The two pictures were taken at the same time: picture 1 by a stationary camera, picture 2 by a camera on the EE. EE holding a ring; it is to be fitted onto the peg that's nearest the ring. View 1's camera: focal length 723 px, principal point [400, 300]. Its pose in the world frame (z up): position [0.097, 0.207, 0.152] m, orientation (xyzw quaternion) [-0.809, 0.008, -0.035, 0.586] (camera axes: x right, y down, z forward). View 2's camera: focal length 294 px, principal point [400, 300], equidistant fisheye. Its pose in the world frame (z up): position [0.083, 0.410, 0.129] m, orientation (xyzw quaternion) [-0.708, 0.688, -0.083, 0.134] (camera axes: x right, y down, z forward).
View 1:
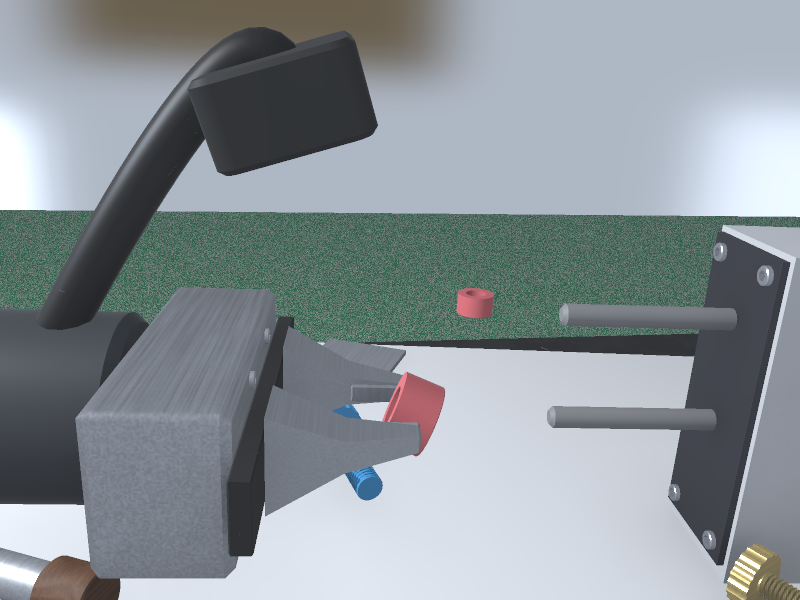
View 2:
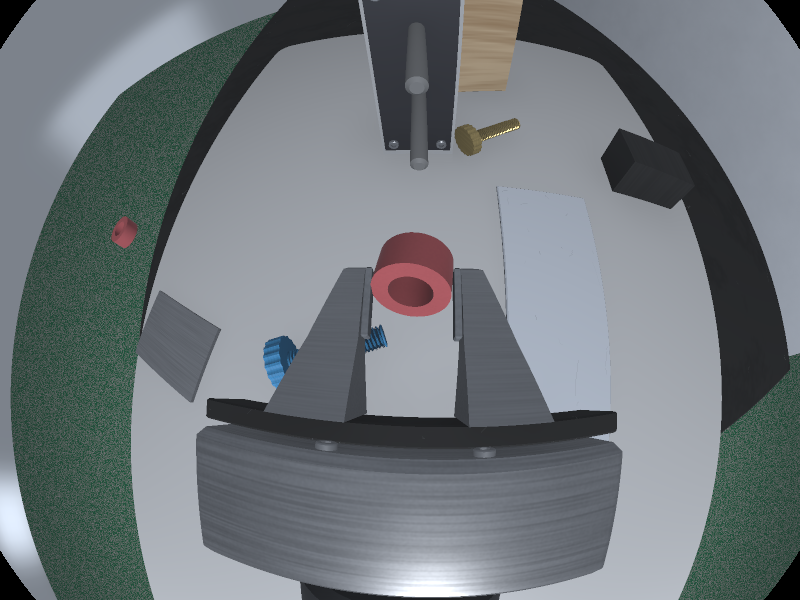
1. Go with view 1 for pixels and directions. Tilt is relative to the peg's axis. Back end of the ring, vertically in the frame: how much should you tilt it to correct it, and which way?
22°, down
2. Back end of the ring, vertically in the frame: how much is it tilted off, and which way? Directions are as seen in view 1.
22°, up
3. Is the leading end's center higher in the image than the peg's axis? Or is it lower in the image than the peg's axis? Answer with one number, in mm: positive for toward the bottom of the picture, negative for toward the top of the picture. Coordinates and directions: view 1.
2.3
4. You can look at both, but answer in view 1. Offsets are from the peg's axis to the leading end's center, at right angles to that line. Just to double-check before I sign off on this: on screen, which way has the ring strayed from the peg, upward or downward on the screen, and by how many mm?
Downward, 2.3 mm
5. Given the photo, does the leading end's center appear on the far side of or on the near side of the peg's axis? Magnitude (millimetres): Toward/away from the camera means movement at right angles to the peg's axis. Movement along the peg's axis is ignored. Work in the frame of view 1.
Far side, 1.8 mm
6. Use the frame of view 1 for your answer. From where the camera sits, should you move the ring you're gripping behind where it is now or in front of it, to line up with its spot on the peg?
In front
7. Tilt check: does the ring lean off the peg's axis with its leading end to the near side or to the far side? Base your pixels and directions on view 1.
Far side
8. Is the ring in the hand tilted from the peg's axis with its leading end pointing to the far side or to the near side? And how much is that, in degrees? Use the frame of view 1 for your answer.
Far side, 4 deg
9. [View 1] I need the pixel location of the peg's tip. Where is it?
[548, 416]
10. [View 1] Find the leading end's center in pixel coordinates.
[430, 421]
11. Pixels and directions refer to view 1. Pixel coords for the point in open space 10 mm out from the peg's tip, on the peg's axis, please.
[517, 416]
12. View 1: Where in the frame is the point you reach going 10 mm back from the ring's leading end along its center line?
[401, 409]
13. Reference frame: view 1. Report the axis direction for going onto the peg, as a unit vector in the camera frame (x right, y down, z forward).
[1.00, 0.03, 0.06]
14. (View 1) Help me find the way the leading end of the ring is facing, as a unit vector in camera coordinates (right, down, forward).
[0.91, 0.40, 0.07]
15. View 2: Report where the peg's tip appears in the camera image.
[419, 166]
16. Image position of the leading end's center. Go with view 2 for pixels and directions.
[416, 260]
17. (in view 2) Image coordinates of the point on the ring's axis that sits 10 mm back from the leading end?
[412, 284]
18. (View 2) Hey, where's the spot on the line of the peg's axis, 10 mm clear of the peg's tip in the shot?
[419, 186]
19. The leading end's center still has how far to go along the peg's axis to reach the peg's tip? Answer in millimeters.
37.7 mm
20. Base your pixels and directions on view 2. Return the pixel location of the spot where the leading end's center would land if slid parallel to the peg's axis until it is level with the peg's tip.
[417, 171]
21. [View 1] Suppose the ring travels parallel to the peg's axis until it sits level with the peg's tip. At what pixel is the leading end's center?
[547, 423]
